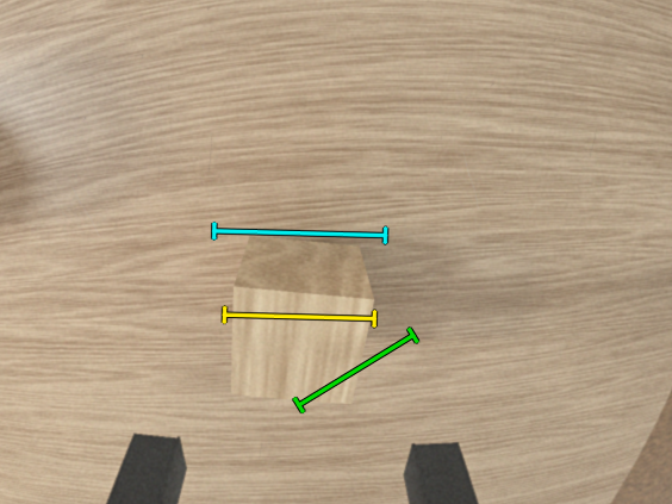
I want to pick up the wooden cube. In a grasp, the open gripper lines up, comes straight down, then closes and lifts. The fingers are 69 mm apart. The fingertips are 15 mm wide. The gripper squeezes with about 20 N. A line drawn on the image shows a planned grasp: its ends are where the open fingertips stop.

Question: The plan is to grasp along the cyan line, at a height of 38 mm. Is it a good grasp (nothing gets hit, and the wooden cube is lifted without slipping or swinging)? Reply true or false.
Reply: false
